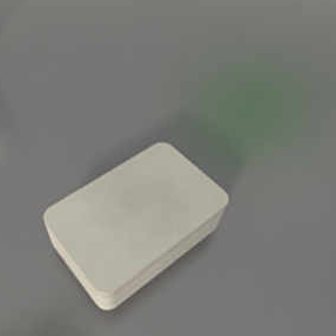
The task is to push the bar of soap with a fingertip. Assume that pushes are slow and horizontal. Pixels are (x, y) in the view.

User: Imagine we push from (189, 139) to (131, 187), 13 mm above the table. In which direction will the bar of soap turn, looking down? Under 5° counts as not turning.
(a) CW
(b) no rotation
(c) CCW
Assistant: c

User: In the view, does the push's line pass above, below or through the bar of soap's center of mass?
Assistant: Above it

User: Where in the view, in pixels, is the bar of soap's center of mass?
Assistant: (136, 219)

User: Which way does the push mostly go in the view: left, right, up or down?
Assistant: left
